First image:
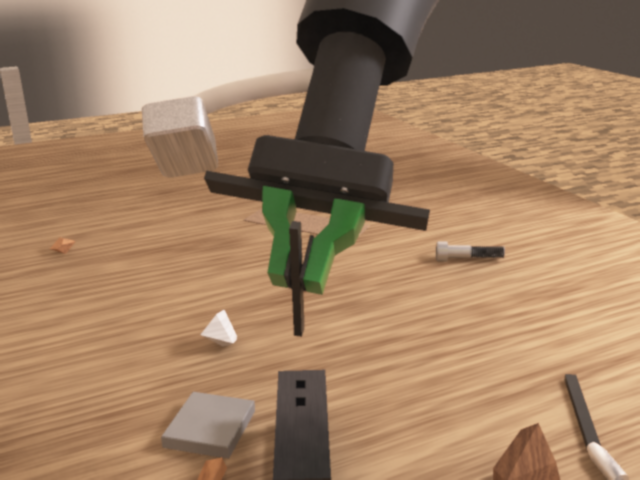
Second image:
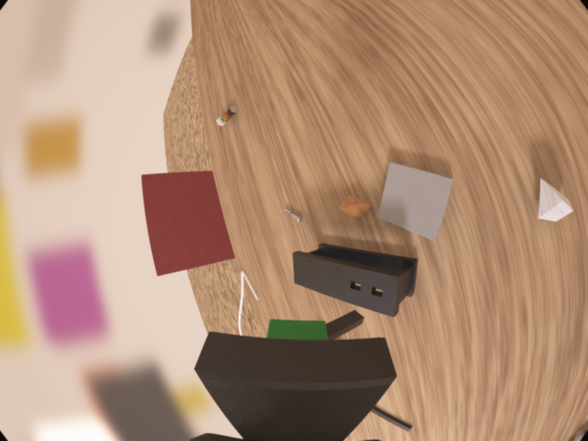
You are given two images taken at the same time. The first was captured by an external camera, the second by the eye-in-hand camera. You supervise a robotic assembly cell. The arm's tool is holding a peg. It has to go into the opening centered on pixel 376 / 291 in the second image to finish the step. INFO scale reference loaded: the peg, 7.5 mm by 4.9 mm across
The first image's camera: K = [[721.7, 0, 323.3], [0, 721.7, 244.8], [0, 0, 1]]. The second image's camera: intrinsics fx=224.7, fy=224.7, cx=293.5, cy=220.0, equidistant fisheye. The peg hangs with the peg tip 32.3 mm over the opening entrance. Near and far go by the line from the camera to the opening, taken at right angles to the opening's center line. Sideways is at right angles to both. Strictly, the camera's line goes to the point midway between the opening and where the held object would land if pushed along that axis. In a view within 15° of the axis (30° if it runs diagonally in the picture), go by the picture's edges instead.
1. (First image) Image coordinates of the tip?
(299, 332)
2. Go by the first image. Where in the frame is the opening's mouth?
(300, 384)
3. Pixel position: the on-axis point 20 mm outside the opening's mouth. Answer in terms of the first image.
(299, 355)
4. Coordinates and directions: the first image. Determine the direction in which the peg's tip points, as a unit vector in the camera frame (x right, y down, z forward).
[0.01, 0.82, 0.57]
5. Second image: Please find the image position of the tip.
(358, 316)
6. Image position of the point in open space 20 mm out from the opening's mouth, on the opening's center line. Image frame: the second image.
(361, 304)
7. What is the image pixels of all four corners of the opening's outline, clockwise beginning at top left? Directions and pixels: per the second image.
(371, 286), (382, 289), (381, 297), (371, 294)
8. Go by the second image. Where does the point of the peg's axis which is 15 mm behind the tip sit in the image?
(337, 327)
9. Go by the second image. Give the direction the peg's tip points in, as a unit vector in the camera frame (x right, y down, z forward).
[0.85, -0.11, 0.52]
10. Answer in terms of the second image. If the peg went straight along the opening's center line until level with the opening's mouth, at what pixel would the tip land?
(384, 294)
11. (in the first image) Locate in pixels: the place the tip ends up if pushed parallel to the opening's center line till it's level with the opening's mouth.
(300, 378)
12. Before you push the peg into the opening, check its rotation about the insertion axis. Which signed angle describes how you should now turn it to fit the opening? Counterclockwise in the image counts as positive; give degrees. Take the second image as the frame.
+13°
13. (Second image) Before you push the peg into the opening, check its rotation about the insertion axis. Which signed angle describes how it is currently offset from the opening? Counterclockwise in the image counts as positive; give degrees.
-13°
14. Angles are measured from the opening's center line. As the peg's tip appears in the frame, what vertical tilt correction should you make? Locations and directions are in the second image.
Tip tilted up
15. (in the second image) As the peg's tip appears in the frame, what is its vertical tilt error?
Tip tilted down
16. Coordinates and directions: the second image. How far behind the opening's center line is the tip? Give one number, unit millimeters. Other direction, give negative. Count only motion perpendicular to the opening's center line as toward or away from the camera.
-3.9
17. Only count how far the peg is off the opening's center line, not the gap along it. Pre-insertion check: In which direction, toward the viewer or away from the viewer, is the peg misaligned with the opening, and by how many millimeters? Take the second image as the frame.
Toward the viewer, 3.9 mm
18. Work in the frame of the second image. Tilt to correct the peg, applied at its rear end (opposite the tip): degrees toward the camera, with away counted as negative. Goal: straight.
7°
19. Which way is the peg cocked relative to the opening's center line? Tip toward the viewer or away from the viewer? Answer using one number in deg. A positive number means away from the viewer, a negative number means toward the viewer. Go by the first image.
10
